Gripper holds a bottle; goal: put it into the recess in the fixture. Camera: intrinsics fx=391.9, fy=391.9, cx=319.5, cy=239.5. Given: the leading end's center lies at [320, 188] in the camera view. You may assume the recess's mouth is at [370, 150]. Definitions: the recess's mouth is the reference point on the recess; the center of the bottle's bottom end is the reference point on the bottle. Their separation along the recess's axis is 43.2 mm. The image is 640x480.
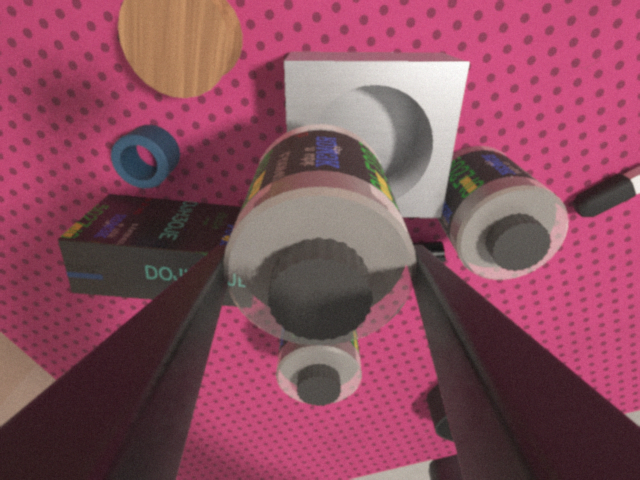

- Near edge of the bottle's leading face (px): [307, 128]
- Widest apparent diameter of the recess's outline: 127 px
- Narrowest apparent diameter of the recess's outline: 118 px
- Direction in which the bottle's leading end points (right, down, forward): [0.00, -0.51, 0.86]
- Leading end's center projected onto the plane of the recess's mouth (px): [320, 160]
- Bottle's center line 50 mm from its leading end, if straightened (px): [320, 237]
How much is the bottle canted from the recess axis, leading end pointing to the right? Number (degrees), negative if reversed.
0
